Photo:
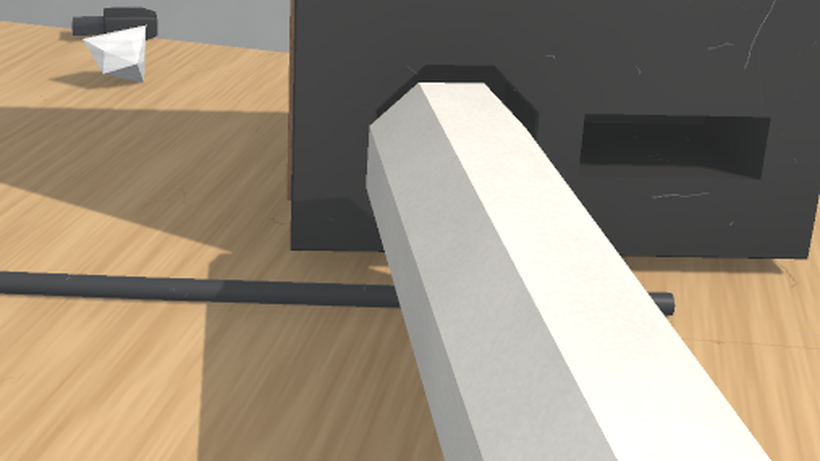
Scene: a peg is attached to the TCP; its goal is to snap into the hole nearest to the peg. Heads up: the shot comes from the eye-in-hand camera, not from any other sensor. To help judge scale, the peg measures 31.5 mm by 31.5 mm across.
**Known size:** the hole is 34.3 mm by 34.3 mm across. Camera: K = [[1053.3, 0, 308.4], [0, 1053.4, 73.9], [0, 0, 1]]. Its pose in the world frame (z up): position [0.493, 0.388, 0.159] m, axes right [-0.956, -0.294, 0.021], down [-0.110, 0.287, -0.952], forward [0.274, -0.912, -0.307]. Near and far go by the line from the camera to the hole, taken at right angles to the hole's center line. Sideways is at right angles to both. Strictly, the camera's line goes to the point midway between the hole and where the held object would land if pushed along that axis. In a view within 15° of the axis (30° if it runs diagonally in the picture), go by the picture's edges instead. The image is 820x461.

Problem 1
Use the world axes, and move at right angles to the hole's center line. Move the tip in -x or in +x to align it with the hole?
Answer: -x

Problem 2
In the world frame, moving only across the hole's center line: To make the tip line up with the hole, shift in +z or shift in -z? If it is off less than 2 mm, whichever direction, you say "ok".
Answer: -z

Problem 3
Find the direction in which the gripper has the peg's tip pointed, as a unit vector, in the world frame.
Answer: [0.36, -0.93, 0.00]

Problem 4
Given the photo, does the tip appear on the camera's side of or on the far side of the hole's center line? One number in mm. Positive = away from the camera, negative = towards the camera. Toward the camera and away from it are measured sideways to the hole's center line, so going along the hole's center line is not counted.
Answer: -4.6

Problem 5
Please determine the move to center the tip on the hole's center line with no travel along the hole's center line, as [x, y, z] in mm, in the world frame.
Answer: [-4.2, -1.3, -3.2]

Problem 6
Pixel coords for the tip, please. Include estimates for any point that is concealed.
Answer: (444, 155)

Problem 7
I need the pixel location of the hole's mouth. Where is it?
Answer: (455, 143)

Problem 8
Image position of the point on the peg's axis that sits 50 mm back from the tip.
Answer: (503, 275)

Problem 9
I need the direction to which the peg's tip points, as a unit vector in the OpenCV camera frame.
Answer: [-0.06, -0.30, 0.95]

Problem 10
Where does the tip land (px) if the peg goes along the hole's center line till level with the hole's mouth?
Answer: (435, 128)

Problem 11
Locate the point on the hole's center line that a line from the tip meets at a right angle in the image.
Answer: (465, 170)
